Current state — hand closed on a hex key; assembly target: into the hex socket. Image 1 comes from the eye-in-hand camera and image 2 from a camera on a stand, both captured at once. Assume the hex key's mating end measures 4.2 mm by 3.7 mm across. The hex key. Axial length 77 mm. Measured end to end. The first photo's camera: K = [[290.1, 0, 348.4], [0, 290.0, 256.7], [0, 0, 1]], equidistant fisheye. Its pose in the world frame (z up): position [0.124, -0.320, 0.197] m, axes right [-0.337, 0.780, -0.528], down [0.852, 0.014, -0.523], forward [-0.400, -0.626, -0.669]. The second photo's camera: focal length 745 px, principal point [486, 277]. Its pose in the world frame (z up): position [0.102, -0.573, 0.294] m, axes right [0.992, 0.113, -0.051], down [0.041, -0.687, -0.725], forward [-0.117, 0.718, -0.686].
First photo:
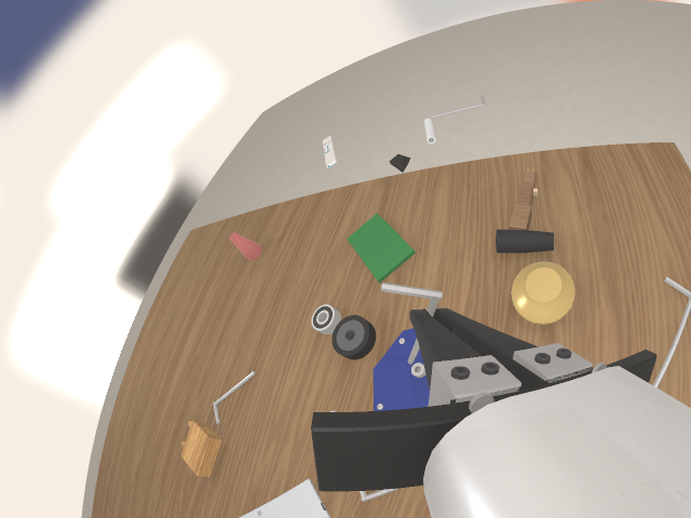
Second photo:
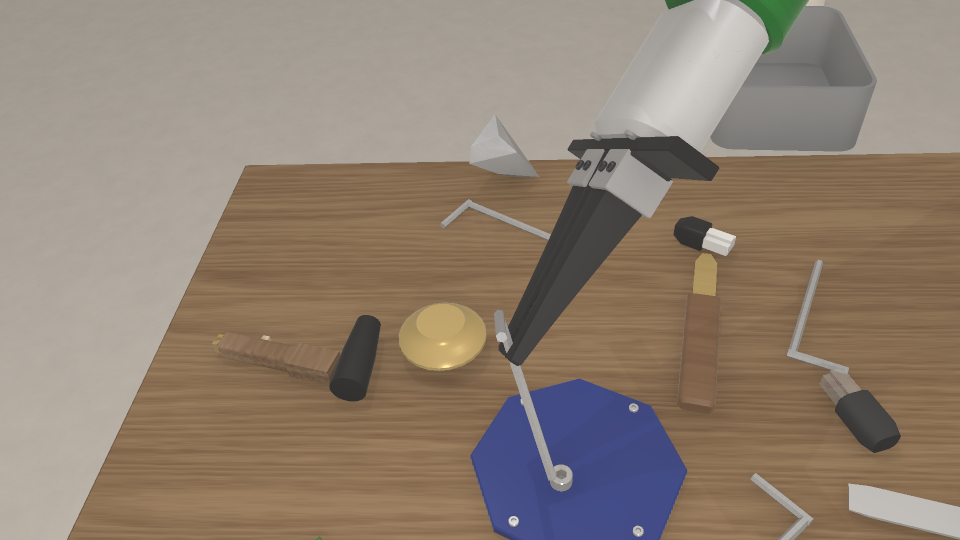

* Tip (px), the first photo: [410, 361]
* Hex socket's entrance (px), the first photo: [417, 369]
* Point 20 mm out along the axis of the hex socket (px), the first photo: [406, 362]
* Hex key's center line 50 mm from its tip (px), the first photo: [426, 323]
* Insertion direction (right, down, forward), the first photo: [0.53, 0.52, 0.67]
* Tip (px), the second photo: [552, 478]
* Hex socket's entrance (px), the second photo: [561, 473]
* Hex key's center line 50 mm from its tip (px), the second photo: [517, 372]
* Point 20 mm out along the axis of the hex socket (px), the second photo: [562, 447]
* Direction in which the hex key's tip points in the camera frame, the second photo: [0.30, 0.92, 0.24]
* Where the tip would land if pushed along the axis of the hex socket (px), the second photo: [552, 483]
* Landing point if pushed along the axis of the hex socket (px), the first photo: [412, 363]

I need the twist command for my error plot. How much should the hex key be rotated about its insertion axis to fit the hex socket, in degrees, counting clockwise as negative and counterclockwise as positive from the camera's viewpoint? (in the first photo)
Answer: -12.7°

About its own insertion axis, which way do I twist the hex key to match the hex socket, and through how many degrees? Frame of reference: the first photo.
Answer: Clockwise, through 12.7 degrees.

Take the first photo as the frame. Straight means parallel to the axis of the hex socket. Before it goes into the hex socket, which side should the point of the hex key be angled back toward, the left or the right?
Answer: It should be angled back toward the right.

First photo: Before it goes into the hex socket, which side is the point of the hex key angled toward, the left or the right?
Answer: It's angled toward the left.

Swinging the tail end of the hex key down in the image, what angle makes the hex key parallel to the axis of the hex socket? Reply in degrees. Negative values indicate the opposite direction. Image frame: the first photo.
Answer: 6.6

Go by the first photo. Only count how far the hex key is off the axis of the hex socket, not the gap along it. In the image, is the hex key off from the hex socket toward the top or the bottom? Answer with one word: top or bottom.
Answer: top
